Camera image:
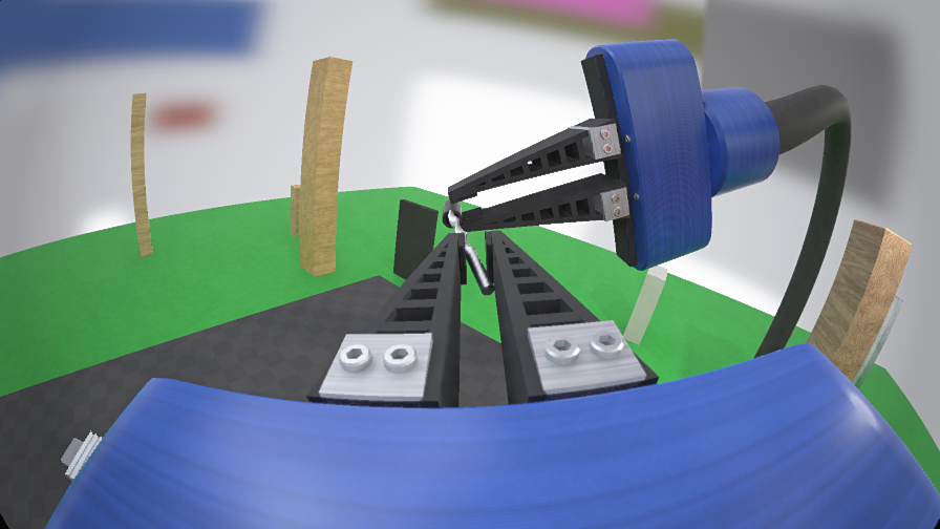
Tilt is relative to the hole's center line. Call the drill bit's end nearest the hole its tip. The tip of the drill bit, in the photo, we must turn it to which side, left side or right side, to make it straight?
right
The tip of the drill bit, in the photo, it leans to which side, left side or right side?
left
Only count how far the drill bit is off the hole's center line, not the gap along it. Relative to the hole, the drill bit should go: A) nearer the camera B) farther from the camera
B
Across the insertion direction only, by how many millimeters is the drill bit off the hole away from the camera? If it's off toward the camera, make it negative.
-3.4 mm
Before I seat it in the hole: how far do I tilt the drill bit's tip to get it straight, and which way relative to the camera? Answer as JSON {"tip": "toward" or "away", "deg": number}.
{"tip": "away", "deg": 15}
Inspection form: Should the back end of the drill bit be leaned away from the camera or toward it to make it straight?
The back end should be leaned 15° toward the camera.
